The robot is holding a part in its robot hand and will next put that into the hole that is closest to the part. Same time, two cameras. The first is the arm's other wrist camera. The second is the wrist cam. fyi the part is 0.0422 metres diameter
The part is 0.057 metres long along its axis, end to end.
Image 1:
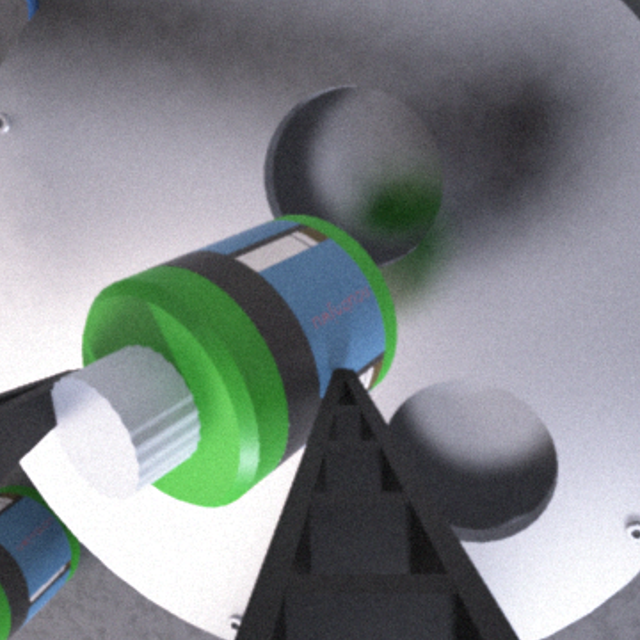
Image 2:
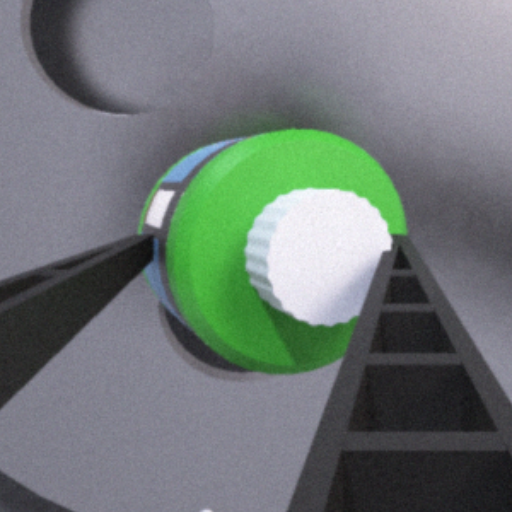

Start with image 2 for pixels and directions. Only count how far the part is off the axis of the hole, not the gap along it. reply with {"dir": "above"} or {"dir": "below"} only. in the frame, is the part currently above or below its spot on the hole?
{"dir": "above"}
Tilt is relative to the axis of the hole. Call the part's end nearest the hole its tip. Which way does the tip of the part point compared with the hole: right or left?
Left
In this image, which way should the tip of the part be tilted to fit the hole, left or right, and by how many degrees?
Right, 20 degrees
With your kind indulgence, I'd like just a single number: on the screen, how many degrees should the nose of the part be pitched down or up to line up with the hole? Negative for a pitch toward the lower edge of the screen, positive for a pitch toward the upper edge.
+7°
